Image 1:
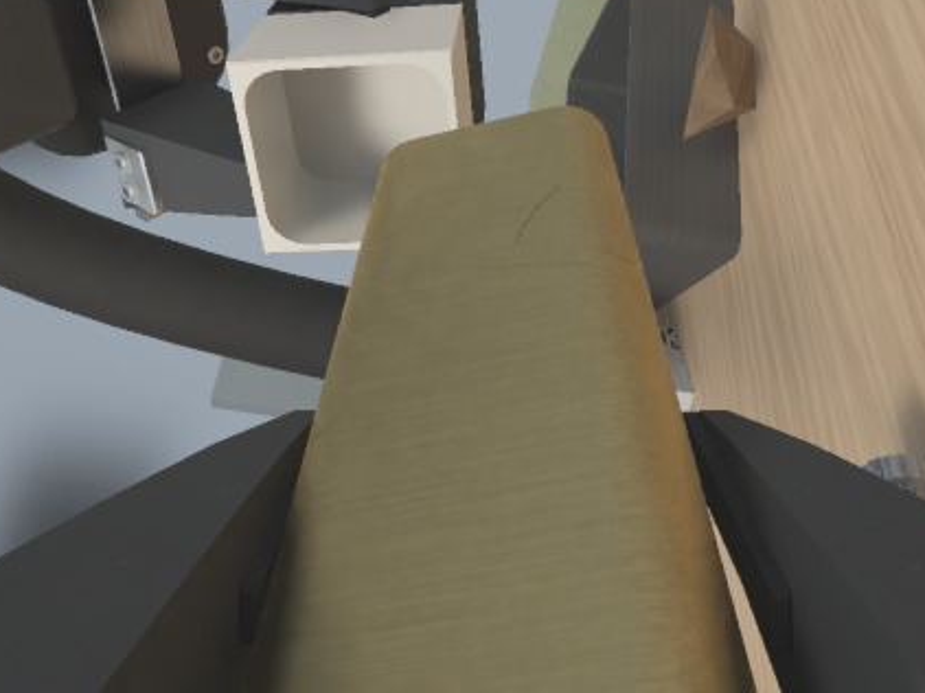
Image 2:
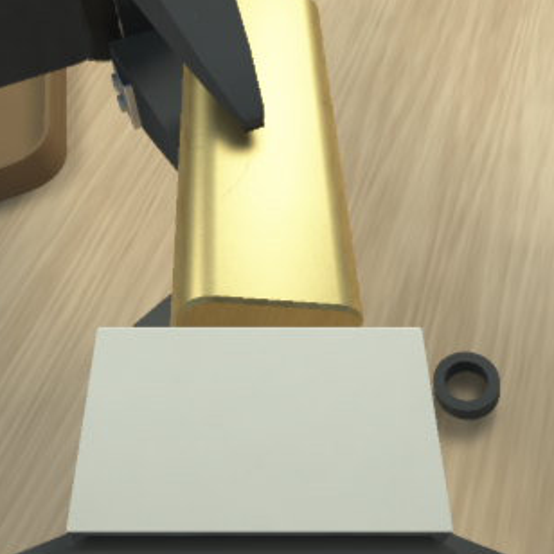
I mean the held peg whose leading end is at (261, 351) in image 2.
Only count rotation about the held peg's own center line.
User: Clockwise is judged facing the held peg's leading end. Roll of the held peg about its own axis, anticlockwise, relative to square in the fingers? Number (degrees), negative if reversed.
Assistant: -13
